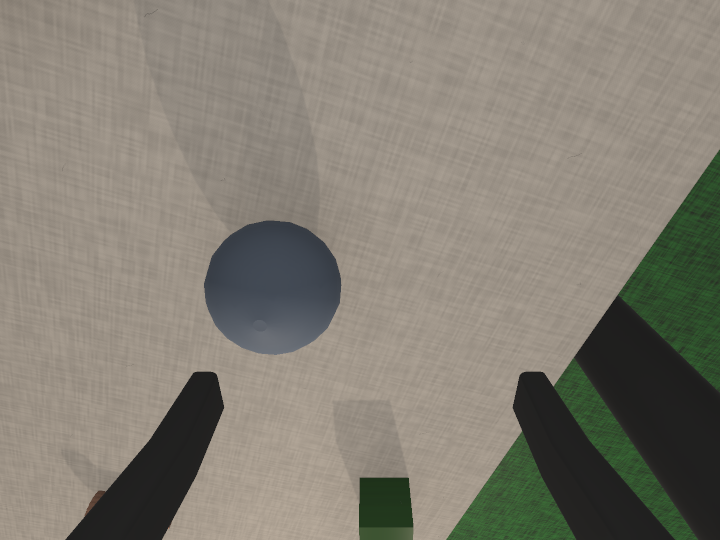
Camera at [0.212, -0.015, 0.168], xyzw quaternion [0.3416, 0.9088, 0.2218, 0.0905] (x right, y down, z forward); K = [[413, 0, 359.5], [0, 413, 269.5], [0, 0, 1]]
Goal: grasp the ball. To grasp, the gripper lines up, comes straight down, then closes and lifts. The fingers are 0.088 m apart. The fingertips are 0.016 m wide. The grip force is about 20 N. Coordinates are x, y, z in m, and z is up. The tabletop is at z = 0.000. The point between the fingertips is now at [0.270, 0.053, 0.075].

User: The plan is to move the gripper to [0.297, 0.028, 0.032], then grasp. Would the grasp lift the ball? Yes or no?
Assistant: Yes
